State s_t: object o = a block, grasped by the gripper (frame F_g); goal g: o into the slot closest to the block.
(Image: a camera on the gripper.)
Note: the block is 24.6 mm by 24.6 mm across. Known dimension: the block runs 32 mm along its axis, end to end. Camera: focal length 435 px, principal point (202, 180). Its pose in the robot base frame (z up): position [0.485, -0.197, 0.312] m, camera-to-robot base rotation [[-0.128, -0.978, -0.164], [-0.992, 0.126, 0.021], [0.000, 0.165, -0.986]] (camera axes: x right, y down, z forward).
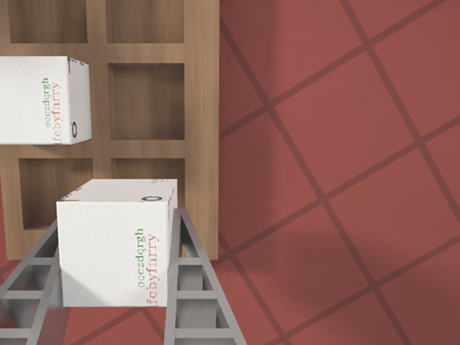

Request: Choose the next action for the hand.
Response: Move the block 1.0 mm to the right and 3.1 mm toward the top of the picture. Then slide it straight in.
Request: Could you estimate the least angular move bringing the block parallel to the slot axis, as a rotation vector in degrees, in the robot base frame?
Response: [0, 0, 0]
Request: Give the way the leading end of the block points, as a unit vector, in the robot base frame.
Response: [0.00, -0.01, -1.00]
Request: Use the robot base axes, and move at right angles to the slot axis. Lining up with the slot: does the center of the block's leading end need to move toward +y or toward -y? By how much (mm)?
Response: 1.4 mm -y
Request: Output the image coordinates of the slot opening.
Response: (148, 194)
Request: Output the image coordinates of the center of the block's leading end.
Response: (136, 219)
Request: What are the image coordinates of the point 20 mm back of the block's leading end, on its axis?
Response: (123, 240)
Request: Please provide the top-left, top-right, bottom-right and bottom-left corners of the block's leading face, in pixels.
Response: (94, 180), (175, 180), (176, 258), (97, 258)
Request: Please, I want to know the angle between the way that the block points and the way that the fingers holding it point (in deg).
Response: 35
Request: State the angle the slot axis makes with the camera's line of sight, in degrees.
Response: 13
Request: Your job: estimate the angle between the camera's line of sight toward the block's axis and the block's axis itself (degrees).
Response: 17
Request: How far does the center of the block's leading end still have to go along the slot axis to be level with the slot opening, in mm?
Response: Hard to tell from nearly end-on: about 17 to 34 mm. A side view would help.
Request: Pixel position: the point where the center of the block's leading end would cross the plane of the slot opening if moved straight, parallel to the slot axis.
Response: (145, 203)
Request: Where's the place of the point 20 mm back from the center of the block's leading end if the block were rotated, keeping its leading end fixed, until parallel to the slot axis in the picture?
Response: (124, 240)
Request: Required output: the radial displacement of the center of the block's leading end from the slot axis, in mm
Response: 3.3
